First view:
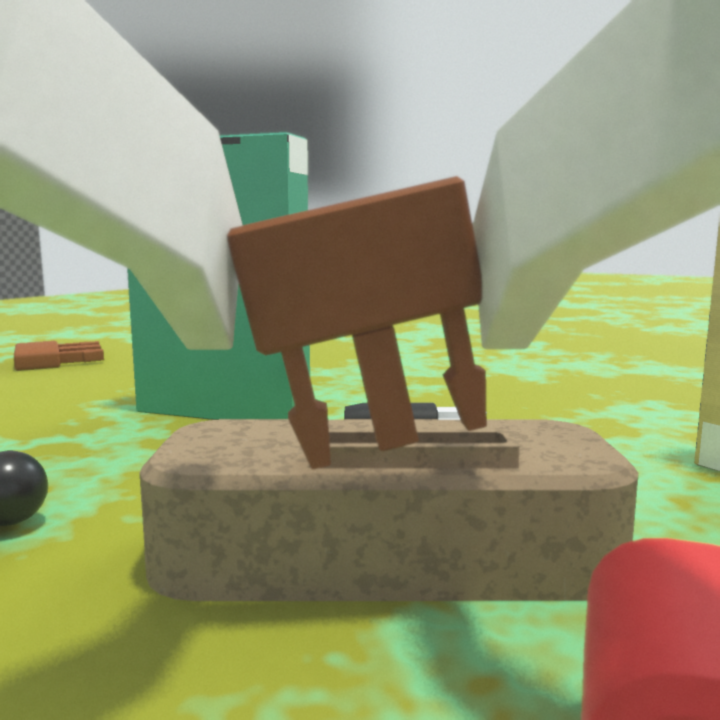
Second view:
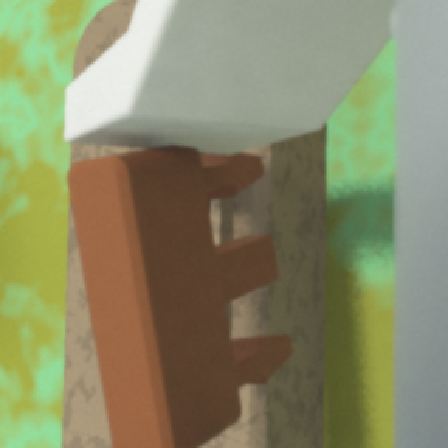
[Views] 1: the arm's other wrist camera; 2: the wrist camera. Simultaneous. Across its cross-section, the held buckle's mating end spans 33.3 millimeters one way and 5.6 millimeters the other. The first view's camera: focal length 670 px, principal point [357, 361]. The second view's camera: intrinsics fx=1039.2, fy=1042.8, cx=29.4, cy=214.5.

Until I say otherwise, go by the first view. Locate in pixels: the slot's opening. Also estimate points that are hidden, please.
[413, 437]
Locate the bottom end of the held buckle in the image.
[397, 442]
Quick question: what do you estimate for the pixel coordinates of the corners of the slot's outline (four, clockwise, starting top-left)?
[322, 431], [501, 431], [509, 443], [320, 443]
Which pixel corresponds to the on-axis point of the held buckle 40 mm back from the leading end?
[344, 205]
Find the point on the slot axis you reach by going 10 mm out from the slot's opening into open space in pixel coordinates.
[414, 386]
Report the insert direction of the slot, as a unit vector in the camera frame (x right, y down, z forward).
[0.00, 0.98, 0.19]
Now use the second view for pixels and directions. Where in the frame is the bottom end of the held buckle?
[259, 257]
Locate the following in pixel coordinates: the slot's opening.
[190, 233]
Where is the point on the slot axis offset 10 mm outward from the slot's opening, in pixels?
[156, 229]
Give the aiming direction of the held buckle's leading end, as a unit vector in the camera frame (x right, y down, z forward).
[0.59, -0.14, 0.79]
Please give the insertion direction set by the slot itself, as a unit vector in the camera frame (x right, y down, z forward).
[0.63, 0.08, 0.77]
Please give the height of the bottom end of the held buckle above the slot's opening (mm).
3.5 mm
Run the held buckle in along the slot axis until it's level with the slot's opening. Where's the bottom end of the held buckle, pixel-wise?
[270, 258]
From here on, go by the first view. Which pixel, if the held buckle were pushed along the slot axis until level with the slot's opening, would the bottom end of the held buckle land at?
[397, 462]
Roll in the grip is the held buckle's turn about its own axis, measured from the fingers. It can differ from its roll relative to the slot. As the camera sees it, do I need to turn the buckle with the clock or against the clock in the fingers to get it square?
with
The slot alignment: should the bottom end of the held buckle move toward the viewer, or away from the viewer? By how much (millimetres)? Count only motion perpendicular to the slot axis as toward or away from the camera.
Away, 14.3 mm
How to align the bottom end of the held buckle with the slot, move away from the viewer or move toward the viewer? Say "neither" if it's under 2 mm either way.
Away
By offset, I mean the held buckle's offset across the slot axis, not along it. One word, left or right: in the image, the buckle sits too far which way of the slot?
left
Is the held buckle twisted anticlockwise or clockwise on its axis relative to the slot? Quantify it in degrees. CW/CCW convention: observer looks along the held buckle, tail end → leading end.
Anticlockwise, 5 degrees
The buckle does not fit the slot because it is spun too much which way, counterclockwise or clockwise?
counterclockwise
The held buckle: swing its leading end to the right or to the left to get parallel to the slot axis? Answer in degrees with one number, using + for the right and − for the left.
-13
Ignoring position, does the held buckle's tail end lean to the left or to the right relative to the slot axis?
Left
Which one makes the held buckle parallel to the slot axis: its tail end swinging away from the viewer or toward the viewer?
Away
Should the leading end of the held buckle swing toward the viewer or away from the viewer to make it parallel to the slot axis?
Toward
